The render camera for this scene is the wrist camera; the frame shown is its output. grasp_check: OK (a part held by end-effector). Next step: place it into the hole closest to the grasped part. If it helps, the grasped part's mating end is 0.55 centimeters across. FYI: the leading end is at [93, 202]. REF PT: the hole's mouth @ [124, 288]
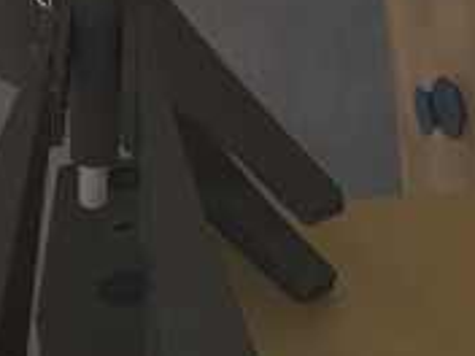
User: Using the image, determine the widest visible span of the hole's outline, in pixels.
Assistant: 30
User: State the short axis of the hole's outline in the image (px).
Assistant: 18
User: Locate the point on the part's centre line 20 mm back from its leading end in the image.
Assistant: [95, 112]
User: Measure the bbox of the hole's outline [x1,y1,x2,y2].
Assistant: [109, 279, 139, 297]
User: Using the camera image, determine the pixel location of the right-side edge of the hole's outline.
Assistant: [139, 286]
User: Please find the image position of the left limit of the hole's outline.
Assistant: [109, 290]
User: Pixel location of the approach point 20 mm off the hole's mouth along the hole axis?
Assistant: [114, 192]
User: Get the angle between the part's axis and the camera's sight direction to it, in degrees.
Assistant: 55
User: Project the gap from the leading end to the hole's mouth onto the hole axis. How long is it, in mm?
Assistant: 16.8 mm
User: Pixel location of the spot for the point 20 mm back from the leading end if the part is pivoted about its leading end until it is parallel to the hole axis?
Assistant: [82, 107]
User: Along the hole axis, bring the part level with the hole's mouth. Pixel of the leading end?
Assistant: [101, 282]
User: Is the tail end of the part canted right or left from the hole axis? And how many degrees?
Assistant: 7° right
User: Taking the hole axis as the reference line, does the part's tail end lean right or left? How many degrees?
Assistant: 7° right
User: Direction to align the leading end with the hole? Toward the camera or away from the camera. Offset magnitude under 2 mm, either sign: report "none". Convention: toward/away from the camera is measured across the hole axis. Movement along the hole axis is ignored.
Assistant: toward
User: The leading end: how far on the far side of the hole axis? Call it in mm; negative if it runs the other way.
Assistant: 3.1
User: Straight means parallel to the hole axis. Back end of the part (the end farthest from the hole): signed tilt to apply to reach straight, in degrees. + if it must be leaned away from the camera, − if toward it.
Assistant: 8°
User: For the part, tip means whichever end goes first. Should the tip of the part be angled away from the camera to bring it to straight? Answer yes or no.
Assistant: no
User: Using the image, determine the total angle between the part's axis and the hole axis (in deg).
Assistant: 11
